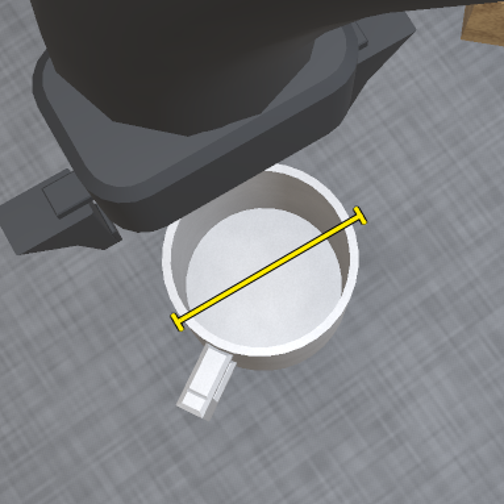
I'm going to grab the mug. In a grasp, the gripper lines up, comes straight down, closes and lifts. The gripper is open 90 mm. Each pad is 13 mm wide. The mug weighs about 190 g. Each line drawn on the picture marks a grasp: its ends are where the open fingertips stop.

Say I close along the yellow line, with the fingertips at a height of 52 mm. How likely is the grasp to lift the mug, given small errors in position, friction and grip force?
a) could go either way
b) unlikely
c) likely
c
